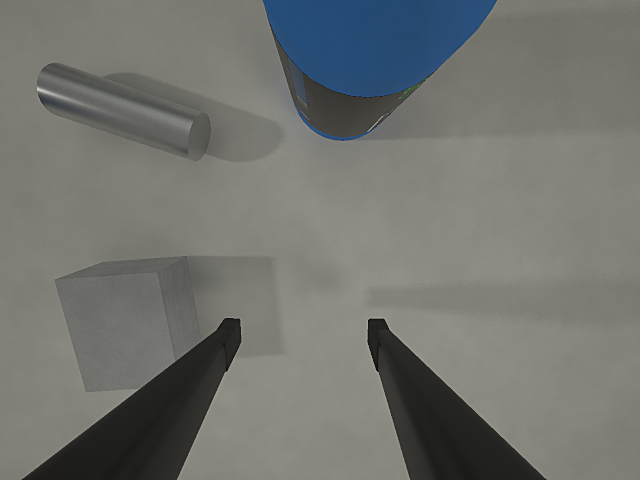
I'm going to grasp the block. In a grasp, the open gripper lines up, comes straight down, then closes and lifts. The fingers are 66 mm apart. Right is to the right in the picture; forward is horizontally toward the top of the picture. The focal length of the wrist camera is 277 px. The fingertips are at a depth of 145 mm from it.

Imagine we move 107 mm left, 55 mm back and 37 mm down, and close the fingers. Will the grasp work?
No

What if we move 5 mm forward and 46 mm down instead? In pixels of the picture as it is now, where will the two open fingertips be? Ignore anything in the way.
(259, 288) and (355, 288)

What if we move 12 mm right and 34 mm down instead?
(274, 303) and (376, 303)

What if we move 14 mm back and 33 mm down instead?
(256, 324) and (357, 324)

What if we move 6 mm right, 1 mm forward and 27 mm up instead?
(239, 360) and (393, 360)

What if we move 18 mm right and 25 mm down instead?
(282, 308) and (389, 309)

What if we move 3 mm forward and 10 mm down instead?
(246, 316) and (364, 316)

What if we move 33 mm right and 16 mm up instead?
(302, 347) and (442, 348)

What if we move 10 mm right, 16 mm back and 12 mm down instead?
(266, 344) and (380, 344)
